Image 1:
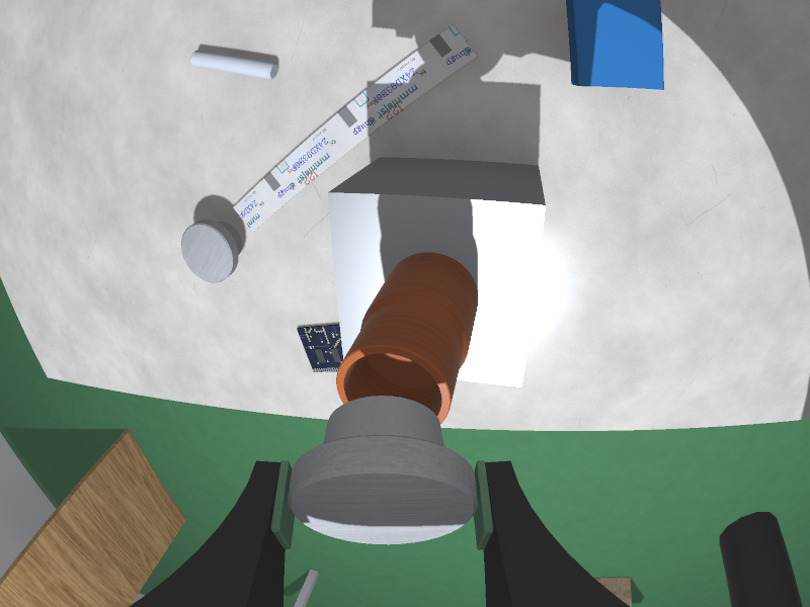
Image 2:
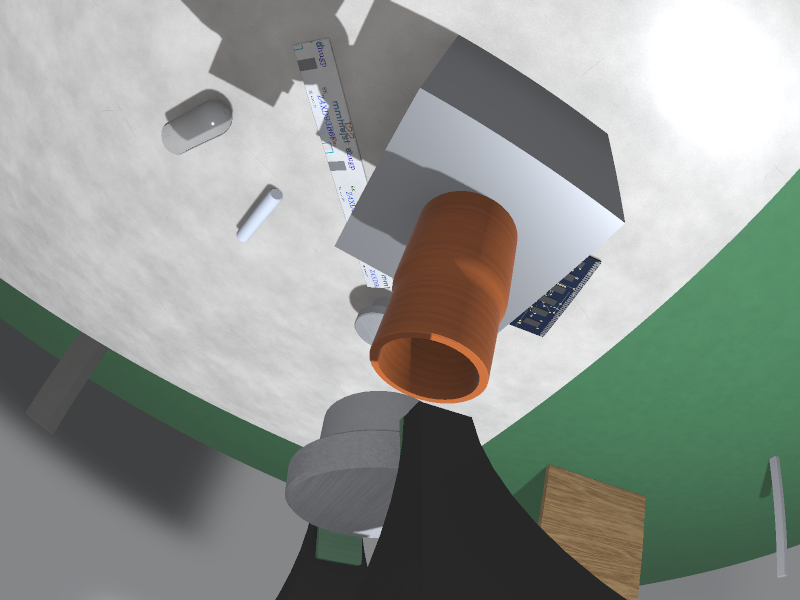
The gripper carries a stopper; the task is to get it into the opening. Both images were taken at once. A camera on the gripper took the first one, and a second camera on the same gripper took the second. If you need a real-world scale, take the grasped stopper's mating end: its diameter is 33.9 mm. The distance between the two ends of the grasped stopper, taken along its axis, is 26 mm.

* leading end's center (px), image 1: (383, 430)
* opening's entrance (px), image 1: (391, 395)
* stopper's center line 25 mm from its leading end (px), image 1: (382, 511)
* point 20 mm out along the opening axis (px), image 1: (375, 435)
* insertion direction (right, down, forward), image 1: [0.23, -0.48, 0.85]
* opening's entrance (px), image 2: (427, 371)
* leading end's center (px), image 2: (380, 424)
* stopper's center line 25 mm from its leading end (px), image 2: (378, 505)
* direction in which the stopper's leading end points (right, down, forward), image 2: [-0.01, -0.65, 0.76]
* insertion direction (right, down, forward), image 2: [0.27, -0.72, 0.64]
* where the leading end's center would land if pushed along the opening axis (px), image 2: (405, 349)
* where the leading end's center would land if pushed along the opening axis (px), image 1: (406, 372)

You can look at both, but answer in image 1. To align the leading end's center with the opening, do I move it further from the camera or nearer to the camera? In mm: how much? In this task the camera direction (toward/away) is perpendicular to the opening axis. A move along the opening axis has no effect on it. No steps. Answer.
further, 12 mm

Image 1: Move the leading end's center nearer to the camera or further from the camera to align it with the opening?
further

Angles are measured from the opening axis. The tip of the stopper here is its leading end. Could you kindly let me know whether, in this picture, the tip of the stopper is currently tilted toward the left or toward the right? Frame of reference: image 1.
The tip is tilted toward the left.

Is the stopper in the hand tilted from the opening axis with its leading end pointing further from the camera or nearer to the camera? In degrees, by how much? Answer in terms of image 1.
nearer, 7 degrees

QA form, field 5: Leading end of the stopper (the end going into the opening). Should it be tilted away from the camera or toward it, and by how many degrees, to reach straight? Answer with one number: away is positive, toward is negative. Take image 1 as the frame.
7°

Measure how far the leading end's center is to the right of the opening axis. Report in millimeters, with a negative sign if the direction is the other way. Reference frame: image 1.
2

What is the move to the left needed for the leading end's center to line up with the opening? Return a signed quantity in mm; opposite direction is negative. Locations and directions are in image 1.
2
